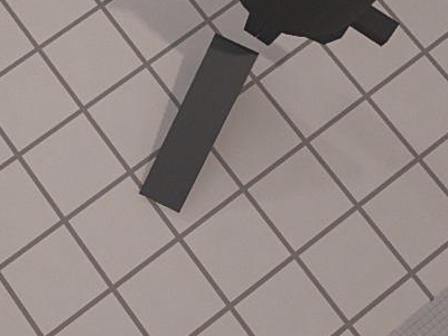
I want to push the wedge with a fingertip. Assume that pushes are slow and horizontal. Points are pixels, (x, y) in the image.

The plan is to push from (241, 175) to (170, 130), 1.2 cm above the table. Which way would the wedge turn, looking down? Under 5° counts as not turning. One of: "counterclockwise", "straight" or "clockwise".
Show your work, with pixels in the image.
In the image, it goes mostly left.
The center of mass is at (204, 108).
The push's line passes below the center of mass.
Pushing left, below the center of mass, turns it clockwise.
Answer: clockwise
